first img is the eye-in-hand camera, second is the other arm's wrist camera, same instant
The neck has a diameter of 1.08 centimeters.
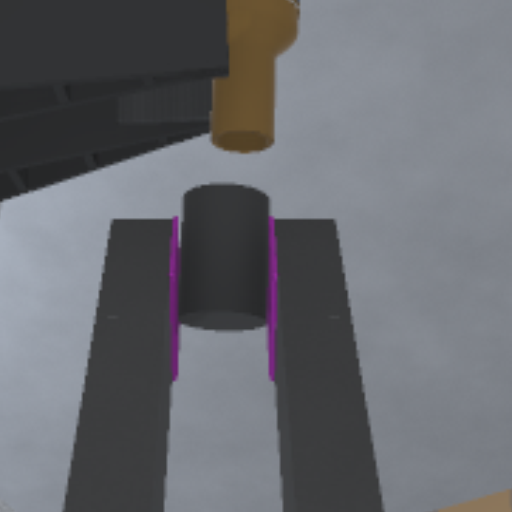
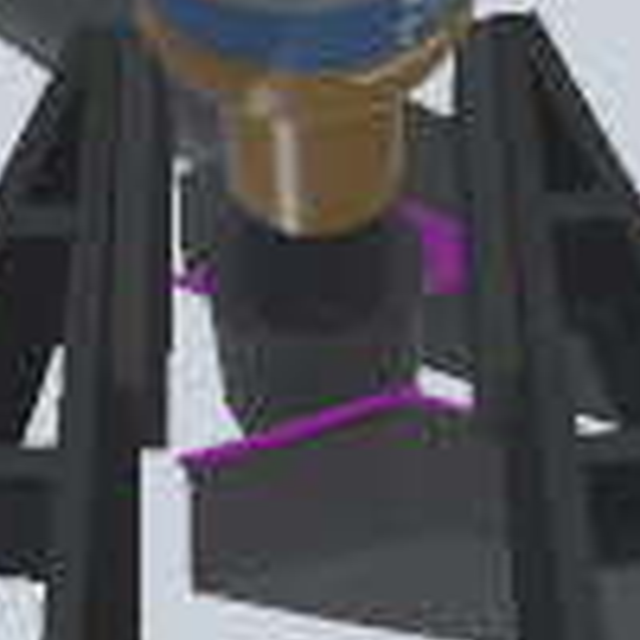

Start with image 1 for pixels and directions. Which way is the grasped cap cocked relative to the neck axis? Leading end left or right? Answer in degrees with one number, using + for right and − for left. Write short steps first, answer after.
Leading end at [226, 197]
20 mm back along its center line: [222, 318]
If it were straight, that would be at [222, 318]
The difference has a component of 0.0 px right
At about 6.33 px/mm, that's 0.0 / 6.33 = 0.0 mm
Its rear end leans asin(0.0 / 20) = 0° that way
Answer: 0
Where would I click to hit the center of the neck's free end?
[242, 141]
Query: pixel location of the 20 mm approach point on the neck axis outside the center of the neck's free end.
[238, 258]
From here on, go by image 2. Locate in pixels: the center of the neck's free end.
[314, 163]
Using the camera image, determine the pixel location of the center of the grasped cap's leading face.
[313, 261]
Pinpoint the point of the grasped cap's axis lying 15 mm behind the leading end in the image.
[319, 350]
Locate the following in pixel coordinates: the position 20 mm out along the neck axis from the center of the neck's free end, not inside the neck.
[321, 297]
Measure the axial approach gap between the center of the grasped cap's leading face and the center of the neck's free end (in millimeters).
9.7
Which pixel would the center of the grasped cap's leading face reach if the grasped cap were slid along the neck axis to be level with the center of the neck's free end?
[310, 194]
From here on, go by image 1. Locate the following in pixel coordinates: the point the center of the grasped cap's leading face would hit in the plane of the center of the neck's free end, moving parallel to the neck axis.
[228, 142]
